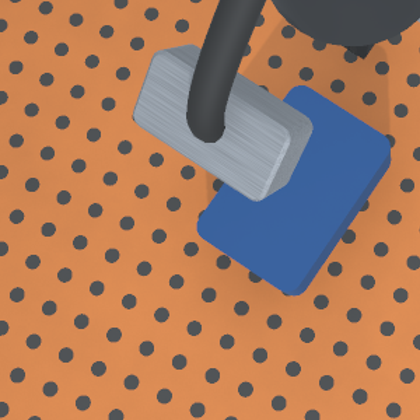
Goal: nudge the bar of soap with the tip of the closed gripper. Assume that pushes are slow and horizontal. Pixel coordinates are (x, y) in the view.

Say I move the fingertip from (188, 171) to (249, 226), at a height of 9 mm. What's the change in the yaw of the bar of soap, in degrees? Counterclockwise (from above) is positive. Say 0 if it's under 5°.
23
